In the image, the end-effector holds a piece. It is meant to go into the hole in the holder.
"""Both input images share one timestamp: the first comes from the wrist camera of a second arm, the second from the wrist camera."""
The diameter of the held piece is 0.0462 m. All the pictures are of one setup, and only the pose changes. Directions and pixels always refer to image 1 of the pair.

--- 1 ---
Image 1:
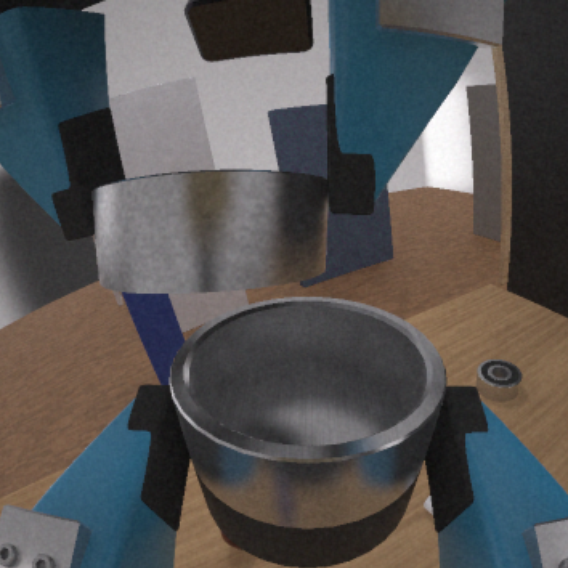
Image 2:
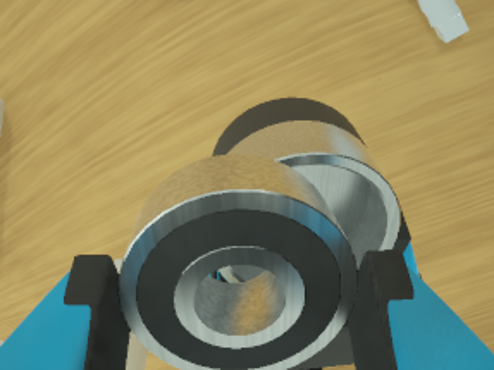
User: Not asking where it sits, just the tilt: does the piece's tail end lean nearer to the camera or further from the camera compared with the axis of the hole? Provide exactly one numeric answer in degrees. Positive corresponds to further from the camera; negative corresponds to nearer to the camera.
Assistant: 10
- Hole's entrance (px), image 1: (308, 353)

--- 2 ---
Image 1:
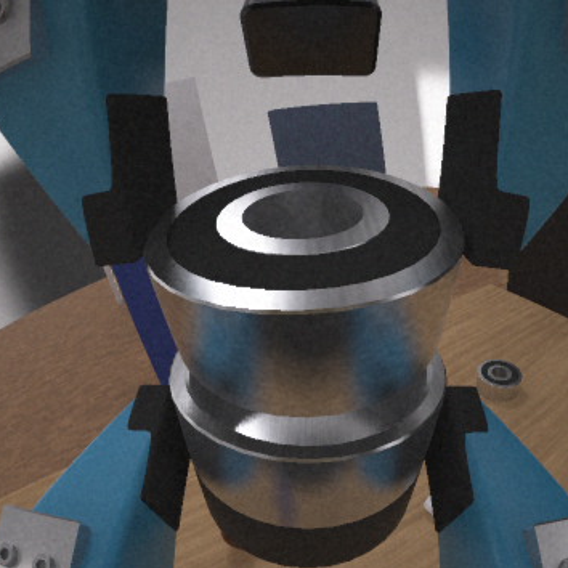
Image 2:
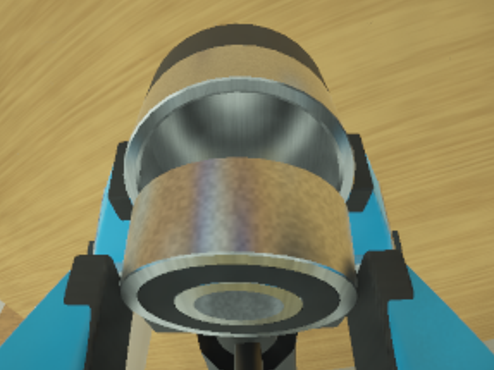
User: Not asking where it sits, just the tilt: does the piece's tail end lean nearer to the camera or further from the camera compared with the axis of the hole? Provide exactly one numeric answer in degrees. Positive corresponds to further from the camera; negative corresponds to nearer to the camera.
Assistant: -13
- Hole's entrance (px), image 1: (308, 353)

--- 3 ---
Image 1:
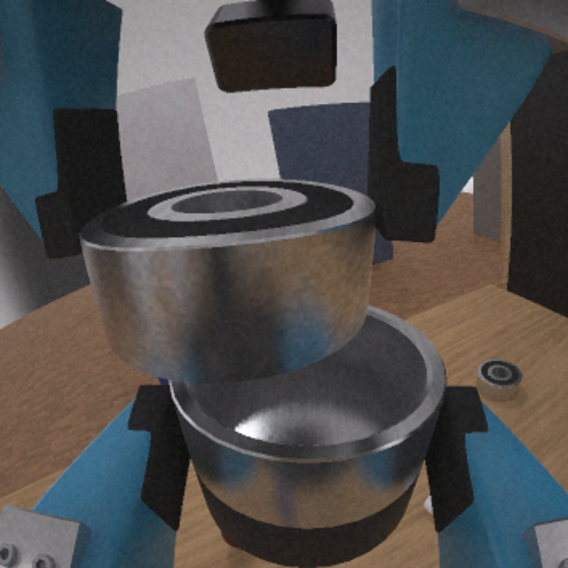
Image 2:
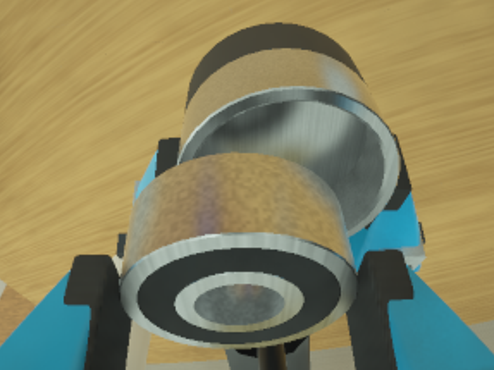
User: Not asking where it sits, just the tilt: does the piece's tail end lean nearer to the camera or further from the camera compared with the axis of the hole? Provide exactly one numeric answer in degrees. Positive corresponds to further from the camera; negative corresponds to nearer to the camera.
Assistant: -2
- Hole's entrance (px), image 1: (308, 353)

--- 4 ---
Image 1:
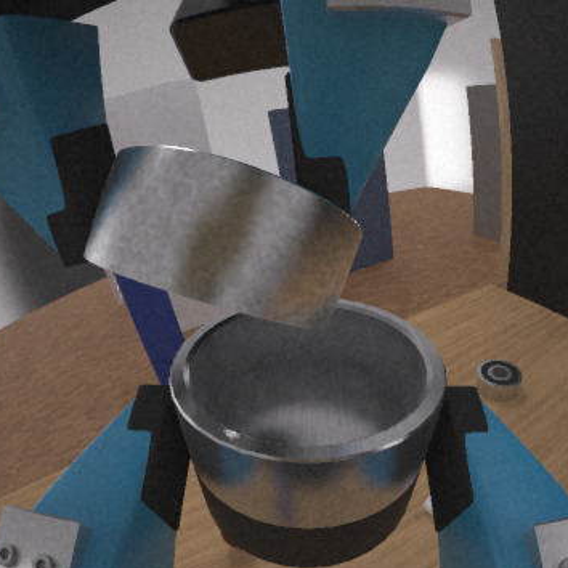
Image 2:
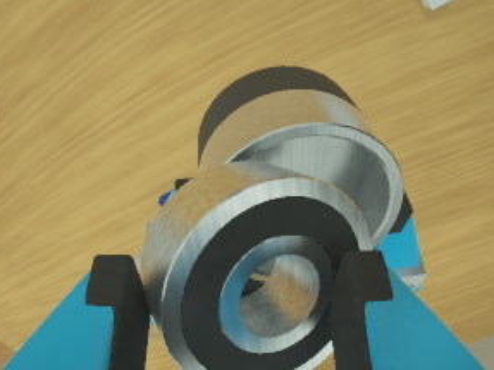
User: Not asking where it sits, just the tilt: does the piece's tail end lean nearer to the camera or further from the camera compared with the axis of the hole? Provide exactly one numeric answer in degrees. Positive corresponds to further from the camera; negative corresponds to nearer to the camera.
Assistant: 19
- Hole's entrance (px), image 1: (308, 353)

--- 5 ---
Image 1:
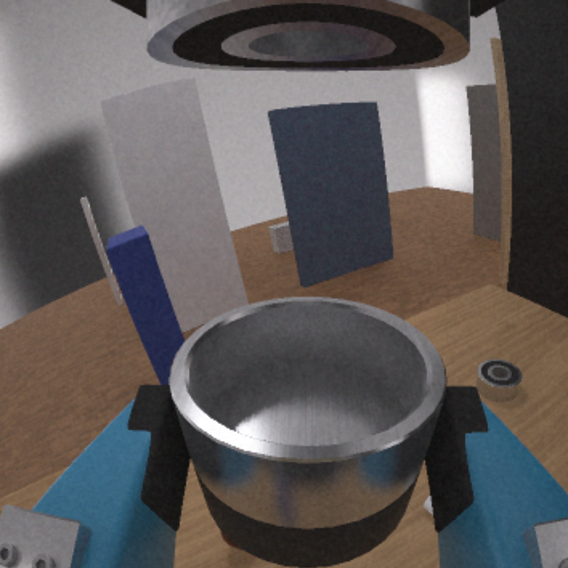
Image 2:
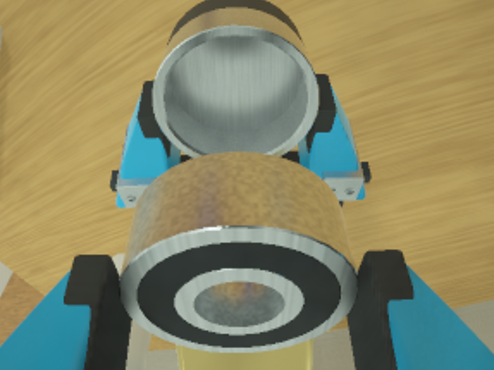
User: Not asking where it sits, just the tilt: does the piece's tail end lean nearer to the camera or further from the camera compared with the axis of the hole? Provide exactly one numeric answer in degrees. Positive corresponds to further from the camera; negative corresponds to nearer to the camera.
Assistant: 0
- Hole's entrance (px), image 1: (308, 353)

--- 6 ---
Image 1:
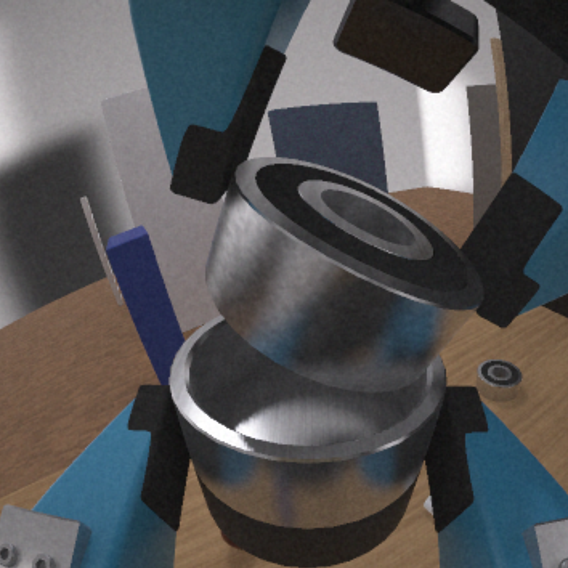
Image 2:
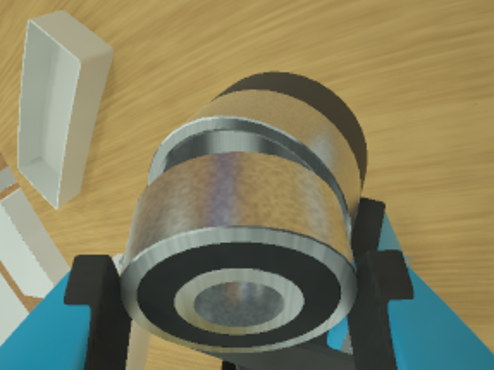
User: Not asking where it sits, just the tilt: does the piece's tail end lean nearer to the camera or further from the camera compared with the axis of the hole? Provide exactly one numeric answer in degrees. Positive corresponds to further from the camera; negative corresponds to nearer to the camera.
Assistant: -10
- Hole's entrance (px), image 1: (308, 353)
